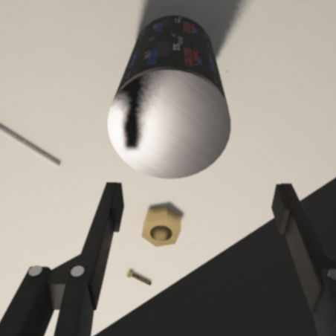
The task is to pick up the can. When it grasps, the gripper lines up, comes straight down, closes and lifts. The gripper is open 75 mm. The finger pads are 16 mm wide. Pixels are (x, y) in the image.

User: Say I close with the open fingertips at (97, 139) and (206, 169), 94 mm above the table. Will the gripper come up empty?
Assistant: Yes.
